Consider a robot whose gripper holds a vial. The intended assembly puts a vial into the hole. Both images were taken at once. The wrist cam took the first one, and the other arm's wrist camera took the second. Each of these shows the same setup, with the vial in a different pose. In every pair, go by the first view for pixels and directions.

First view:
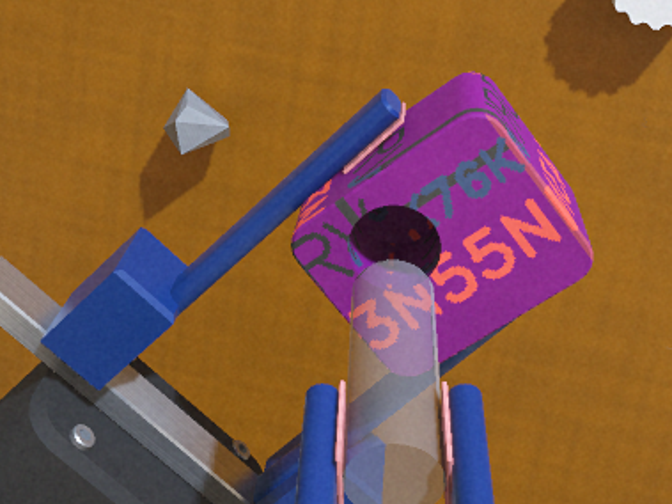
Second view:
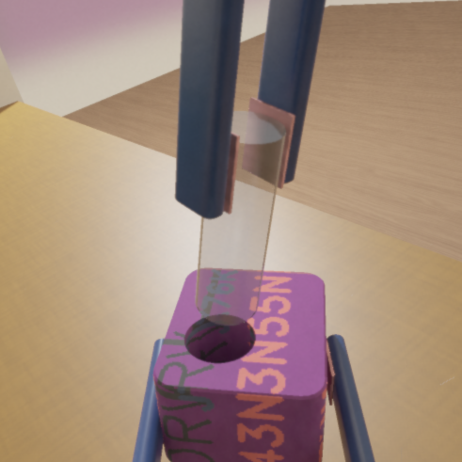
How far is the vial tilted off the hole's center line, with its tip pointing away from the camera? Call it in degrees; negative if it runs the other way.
-8.2

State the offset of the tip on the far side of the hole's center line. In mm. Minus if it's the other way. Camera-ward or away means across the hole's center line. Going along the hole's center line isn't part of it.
+2
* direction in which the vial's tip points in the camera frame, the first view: [0.03, -0.50, 0.86]

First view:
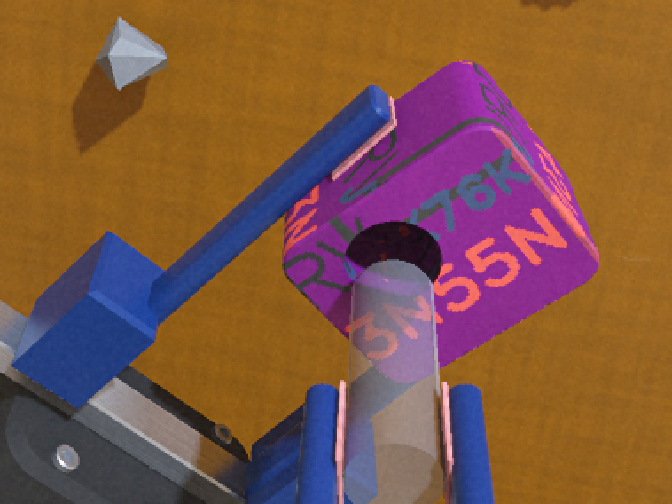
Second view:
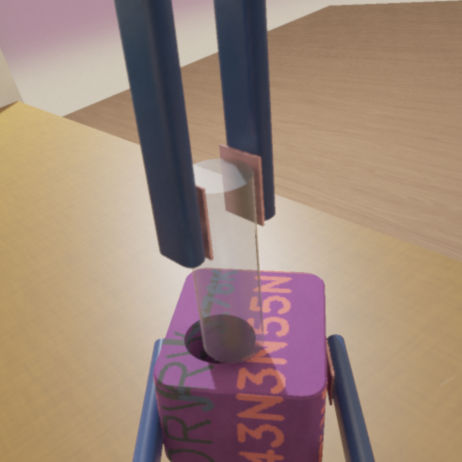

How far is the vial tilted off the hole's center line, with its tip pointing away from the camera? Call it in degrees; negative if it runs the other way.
+0.4

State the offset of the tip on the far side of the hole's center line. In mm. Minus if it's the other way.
+4
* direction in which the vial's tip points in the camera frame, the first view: [0.03, -0.50, 0.86]

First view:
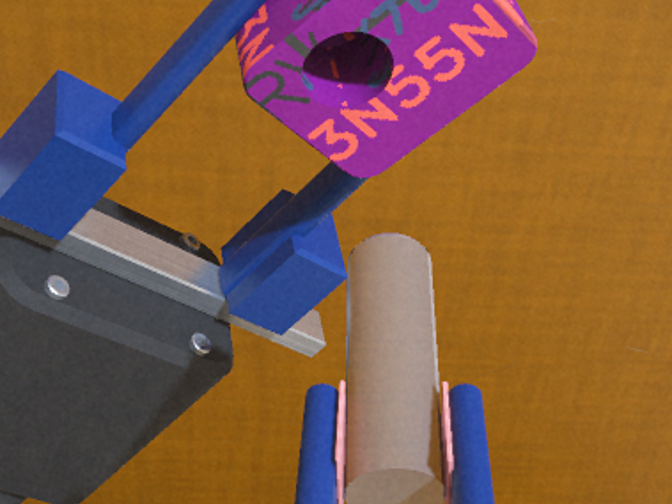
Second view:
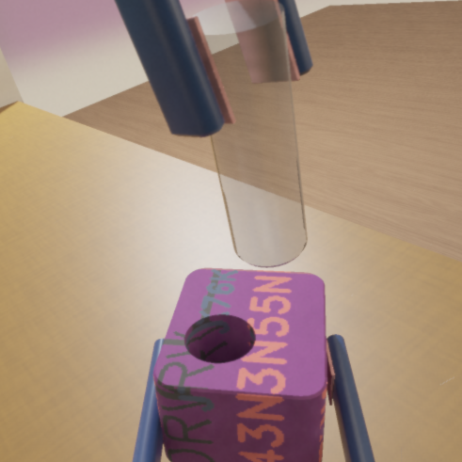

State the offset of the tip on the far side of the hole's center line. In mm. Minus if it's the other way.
+14
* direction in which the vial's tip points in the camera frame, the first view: [0.00, -0.69, 0.72]
